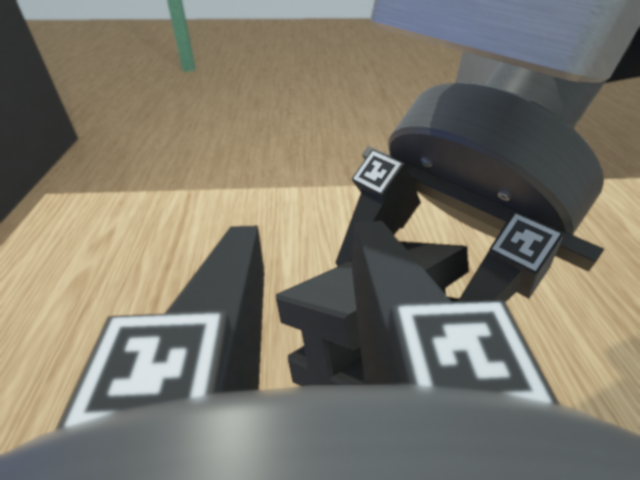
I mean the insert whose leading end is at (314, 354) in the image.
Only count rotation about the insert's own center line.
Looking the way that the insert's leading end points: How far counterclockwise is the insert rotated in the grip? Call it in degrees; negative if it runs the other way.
-27
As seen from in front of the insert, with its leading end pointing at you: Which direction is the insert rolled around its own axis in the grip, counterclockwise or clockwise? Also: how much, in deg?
Counterclockwise, 27 deg
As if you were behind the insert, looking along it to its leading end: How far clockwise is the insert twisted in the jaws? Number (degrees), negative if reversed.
27
